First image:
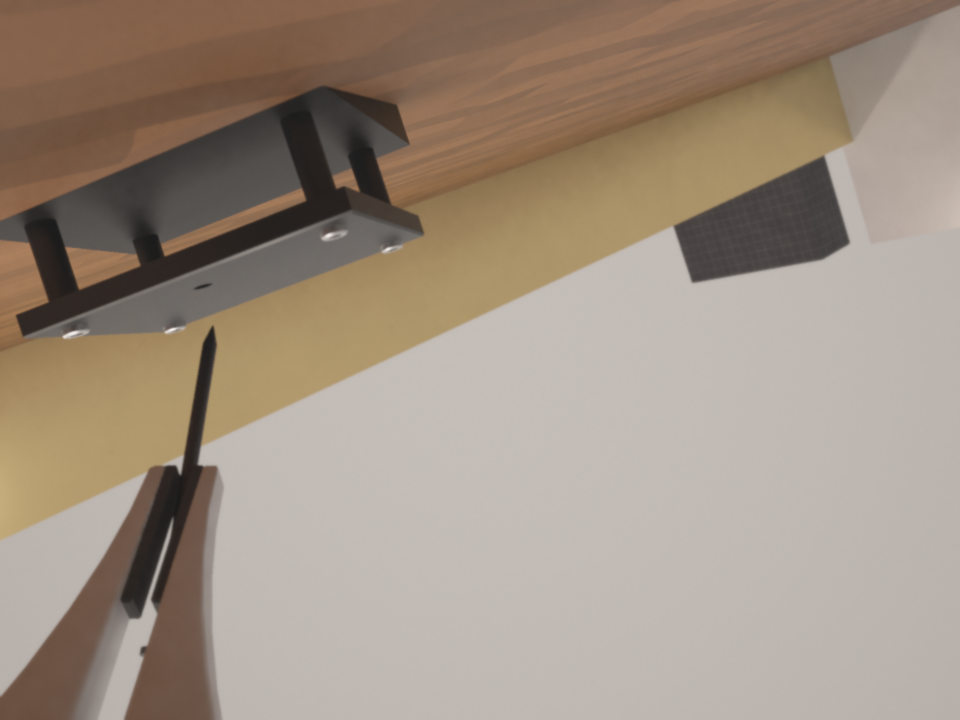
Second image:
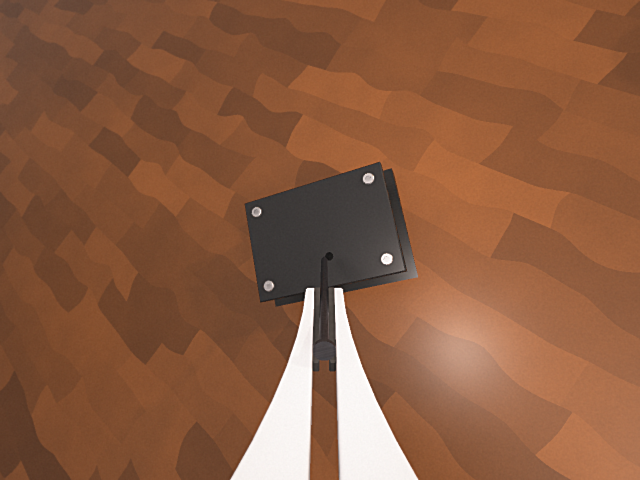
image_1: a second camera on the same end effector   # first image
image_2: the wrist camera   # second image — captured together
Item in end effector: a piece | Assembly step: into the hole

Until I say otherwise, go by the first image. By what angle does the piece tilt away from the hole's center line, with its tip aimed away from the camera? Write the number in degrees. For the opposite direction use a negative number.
24
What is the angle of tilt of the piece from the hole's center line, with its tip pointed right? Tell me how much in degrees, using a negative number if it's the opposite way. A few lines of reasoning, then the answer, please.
Tip at (212,326)
20 mm back along its center line: (194,438)
If it were straight, that would be at (251,441)
The difference has a component of 51.4 px left
At about 6.55 px/mm, that's 51.4 / 6.55 = 7.8 mm
Its rear end leans asin(7.8 / 20) = 23° that way, so its tip points right
Answer: 23
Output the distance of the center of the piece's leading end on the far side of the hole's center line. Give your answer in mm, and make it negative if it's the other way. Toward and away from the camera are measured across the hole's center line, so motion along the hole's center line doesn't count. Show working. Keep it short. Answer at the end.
The first image: tip at (212,326), hole at (203,286)
The second image: tip at (324,256), hole at (329,256)
Let g be the gap along the axis, d the offset away from the first image's camera, and s the offset to the right in the first image
s ≈ -0.5 mm
In the first image it looks 6.6 mm out along the axis: 0.98 g + 0.18 d = 6.6
In the second image it looks 0.5 mm across the axis (down is positive): -1.0 d - 0.03 s = 0.5
Solving: g = 6.8 mm, d = -0.5 mm
Answer: -0.5
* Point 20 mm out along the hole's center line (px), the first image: (241,400)
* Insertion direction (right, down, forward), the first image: [-0.32, -0.95, 0.01]
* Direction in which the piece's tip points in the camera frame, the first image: [0.00, -0.88, 0.47]
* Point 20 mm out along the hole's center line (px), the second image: (310,251)
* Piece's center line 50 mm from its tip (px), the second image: (324,344)
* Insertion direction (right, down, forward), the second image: [0.32, 0.12, 0.94]
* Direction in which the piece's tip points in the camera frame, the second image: [0.00, -0.35, 0.94]
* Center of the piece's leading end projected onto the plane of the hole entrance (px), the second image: (330,257)
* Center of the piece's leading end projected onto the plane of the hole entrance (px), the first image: (199,286)
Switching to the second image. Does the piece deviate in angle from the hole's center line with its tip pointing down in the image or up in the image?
Up
